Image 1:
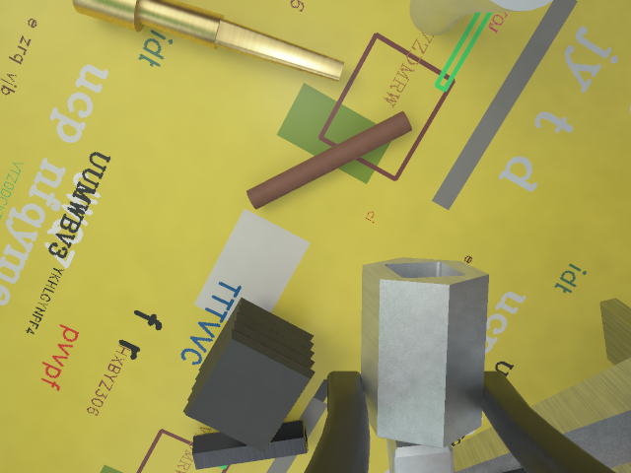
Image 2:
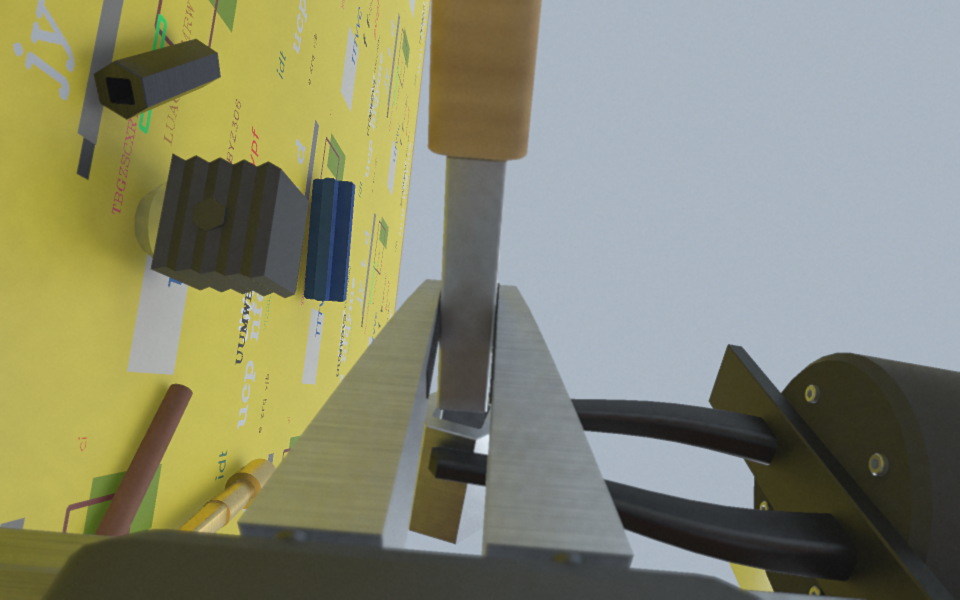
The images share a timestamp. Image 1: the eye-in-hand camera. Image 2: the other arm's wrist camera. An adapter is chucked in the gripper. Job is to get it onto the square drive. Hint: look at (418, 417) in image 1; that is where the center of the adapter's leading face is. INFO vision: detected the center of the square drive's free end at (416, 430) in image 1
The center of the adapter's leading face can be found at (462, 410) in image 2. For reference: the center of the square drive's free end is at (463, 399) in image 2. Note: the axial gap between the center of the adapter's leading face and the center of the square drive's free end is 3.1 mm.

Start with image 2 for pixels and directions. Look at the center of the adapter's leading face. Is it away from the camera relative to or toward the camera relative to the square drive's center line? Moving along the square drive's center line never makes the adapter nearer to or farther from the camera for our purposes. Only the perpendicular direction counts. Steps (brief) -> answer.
Image 2: leading end at (462, 410), square drive at (463, 399)
Image 1: leading end at (418, 417), square drive at (416, 430)
Let g be the gap along the axis, d the offset away from image 2's camera, and s the offset to the right in image 2
s ≈ 0.0 mm
In image 2 it looks 2.9 mm out along the axis: 0.81 g - 0.59 d = 2.9
In image 1 it looks 0.6 mm across the axis (right is positive): -1.0 d + 0.09 s = 0.6
Solving: g = 3.1 mm, d = -0.6 mm
=> toward
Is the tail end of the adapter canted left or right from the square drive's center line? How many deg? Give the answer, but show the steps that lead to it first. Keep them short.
Leading end at (462, 410)
30 mm back along its center line: (444, 504)
If it were straight, that would be at (457, 497)
The difference has a component of 11.6 px left
At about 3.58 px/mm, that's 11.6 / 3.58 = 3.2 mm
Its tail end leans asin(3.2 / 30) = 6° that way, so its leading end points right
=> left, 6°
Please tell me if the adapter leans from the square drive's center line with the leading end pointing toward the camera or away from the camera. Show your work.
Leading end at (462, 410)
30 mm back along its center line: (444, 504)
If it were straight, that would be at (457, 497)
The difference has a component of 9.0 px toward the camera
At about 2.63 px/mm, that's 9.0 / 2.63 = 3.4 mm
Its tail end leans asin(3.4 / 30) = 7° that way, so its leading end points away from the camera
=> away
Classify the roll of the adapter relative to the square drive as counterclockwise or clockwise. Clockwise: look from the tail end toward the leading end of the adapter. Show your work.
Across its leading end, its midline runs from (418, 399) to (507, 422)
Matched to the square drive, that would run from (416, 403) to (507, 418)
So it's rolled about 11° counterclockwise
=> counterclockwise
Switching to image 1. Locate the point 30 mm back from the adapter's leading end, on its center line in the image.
(422, 280)
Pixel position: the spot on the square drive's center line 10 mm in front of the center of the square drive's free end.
(413, 389)
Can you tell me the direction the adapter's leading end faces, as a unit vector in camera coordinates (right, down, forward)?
[0.00, 0.99, 0.16]
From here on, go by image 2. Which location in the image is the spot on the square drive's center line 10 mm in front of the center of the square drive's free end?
(461, 430)
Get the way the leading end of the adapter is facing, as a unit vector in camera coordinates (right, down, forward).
[0.17, -0.92, -0.35]
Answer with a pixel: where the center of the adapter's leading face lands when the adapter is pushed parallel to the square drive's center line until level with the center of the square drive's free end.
(462, 401)
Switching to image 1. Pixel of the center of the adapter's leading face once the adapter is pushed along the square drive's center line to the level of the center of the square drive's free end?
(419, 430)
